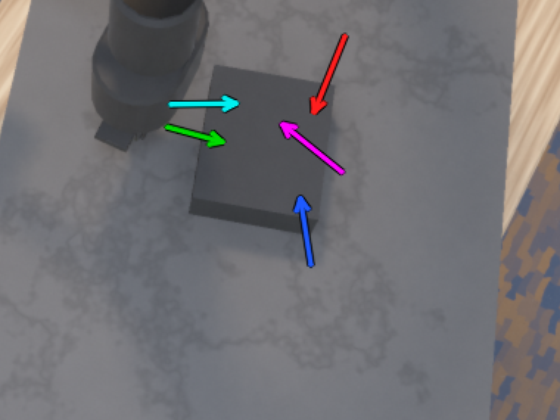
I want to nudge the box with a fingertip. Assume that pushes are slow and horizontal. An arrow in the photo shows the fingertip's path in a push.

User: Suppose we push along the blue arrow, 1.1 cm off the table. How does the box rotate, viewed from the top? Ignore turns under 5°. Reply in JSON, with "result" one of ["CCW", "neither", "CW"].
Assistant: {"result": "CCW"}
